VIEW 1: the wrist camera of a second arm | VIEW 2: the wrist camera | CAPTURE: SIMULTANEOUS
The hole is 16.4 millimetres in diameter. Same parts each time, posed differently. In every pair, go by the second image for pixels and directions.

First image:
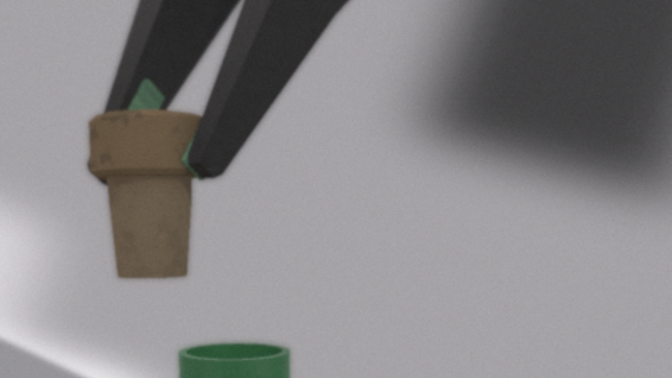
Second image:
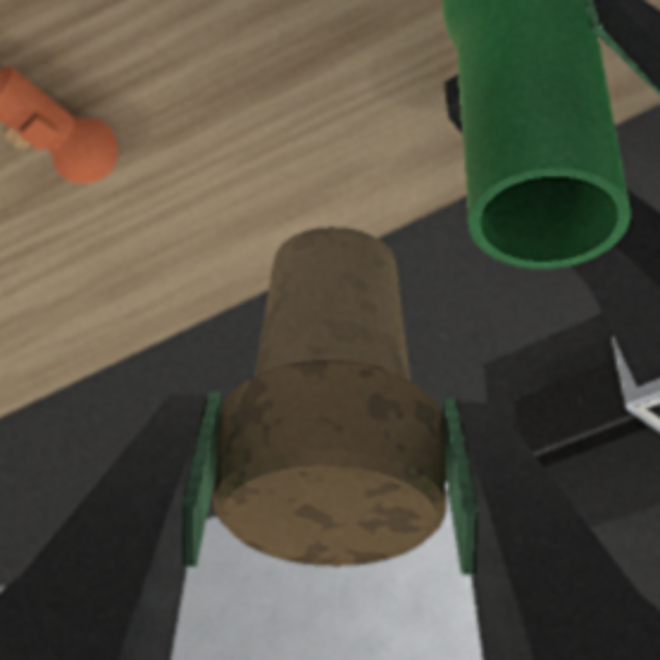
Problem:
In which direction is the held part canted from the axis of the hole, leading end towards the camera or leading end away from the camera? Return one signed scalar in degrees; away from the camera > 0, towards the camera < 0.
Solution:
0.0
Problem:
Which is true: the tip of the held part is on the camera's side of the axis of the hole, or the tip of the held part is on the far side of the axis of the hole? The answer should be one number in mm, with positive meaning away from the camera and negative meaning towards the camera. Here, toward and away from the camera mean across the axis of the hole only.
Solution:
-7.9

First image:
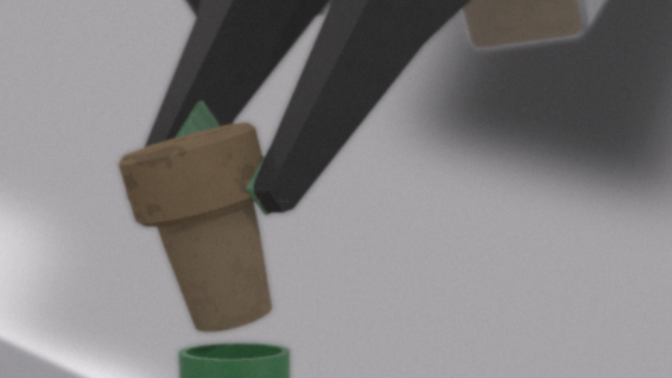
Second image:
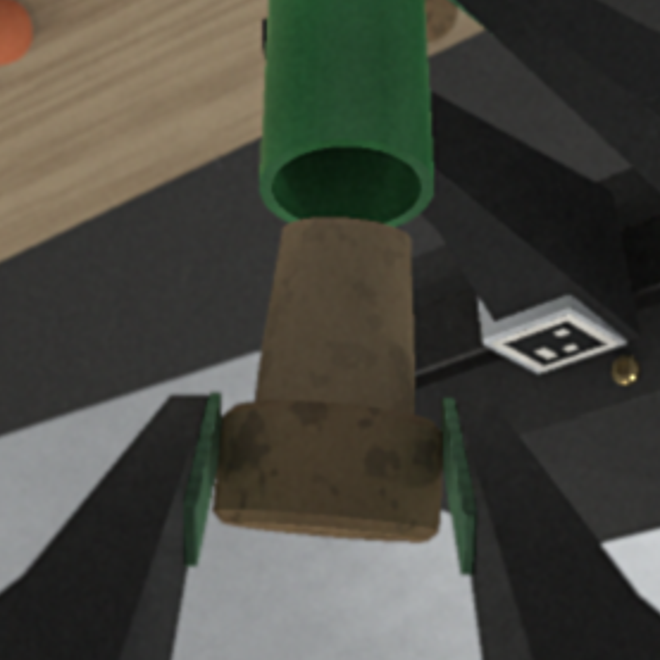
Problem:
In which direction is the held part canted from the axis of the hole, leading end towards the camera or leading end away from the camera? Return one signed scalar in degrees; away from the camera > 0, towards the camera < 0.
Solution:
-16.7
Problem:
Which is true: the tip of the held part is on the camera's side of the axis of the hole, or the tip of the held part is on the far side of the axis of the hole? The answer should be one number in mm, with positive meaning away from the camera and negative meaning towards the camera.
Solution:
0.1

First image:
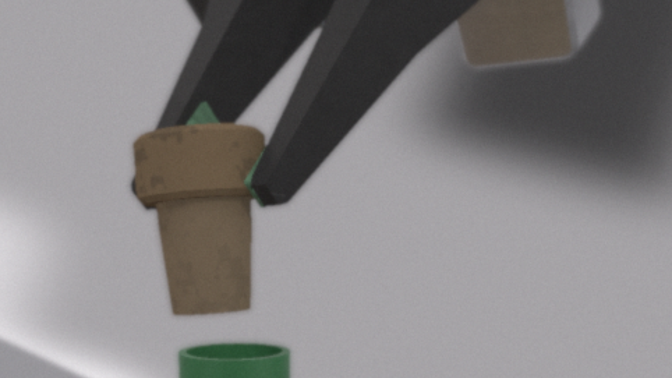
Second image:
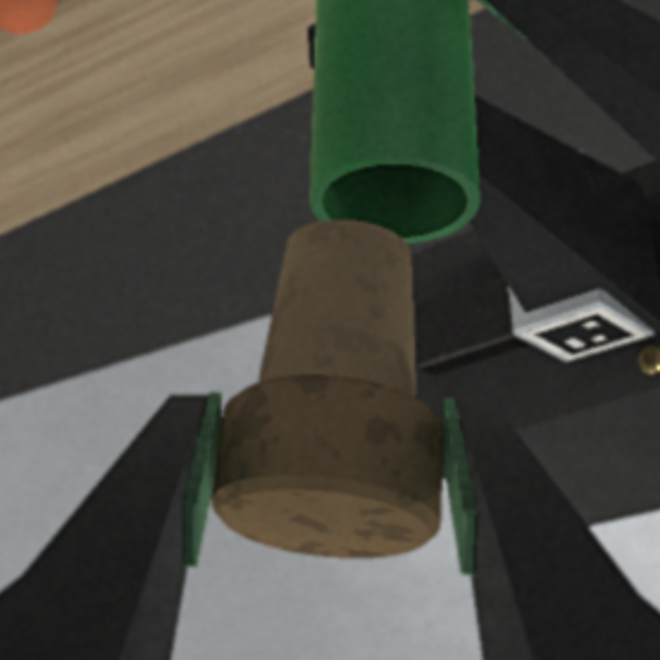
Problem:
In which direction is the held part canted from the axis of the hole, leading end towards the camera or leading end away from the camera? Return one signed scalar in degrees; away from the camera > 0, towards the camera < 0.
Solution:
-0.2
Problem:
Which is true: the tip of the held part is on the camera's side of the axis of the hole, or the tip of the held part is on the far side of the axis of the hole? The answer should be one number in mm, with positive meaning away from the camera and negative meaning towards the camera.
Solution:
-0.3
